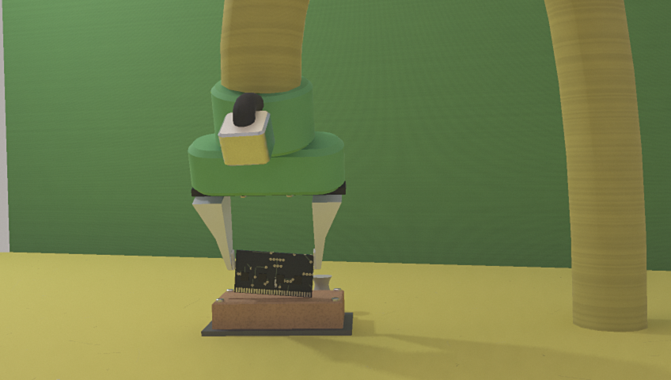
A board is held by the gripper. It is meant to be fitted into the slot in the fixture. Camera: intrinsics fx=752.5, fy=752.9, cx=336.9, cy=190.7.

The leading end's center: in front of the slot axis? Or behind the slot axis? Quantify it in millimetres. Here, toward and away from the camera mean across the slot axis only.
Hard to tell from this view: probably between 5.0 mm in front and 14.0 mm behind. A closer look or another angle would help.

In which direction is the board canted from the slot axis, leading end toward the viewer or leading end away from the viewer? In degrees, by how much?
2.7° away

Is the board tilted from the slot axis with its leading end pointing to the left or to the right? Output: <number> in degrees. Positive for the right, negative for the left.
-4.1

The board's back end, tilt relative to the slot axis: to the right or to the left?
right
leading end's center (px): [273, 294]
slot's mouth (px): [269, 298]
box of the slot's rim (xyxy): [228, 297, 309, 299]
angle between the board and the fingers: 20.4°
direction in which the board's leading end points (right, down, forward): [-0.06, 1.00, 0.08]
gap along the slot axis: 2.5 mm
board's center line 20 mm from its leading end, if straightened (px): [272, 269]
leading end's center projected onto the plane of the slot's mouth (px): [273, 298]
